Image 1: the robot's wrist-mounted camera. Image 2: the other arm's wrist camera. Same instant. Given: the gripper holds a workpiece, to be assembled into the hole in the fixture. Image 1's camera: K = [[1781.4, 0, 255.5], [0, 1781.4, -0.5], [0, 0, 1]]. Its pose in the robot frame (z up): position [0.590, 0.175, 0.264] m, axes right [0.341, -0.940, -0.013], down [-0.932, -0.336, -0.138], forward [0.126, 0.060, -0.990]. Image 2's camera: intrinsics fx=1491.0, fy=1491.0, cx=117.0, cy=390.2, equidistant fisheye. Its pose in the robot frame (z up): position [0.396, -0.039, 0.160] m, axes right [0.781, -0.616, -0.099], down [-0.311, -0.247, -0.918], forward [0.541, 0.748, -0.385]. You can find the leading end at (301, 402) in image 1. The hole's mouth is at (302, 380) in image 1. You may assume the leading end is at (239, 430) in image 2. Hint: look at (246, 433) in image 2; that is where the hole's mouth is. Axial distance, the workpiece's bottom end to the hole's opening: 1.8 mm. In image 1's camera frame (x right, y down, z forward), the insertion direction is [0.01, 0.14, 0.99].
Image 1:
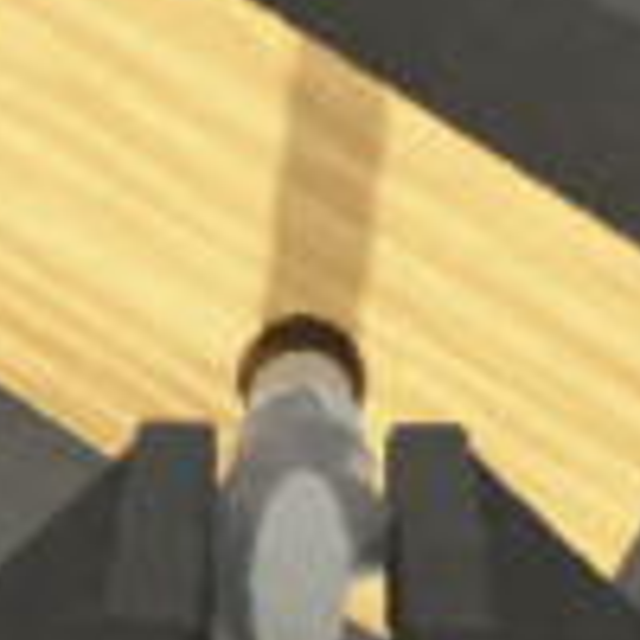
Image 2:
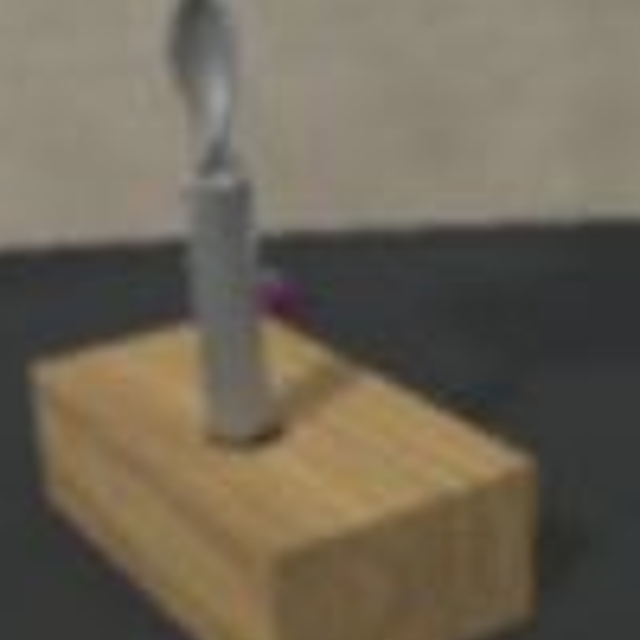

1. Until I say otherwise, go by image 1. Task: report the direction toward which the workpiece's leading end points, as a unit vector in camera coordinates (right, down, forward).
[0.03, 0.13, 0.99]
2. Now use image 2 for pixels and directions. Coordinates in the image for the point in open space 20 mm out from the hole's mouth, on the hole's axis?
(239, 341)
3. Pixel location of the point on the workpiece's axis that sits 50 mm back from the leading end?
(216, 188)
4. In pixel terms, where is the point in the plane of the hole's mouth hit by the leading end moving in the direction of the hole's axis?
(239, 438)
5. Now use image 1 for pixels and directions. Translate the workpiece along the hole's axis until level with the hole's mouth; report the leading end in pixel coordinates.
(301, 401)
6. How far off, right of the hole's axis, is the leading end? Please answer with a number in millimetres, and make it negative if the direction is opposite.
-0.1
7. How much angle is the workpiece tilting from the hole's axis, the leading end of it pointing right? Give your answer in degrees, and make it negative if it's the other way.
1
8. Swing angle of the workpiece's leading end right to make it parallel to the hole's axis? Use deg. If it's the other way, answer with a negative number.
-1
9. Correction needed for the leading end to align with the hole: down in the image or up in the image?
up
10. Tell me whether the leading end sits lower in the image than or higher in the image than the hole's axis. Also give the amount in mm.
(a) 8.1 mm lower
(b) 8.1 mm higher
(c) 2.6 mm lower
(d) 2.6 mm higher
c
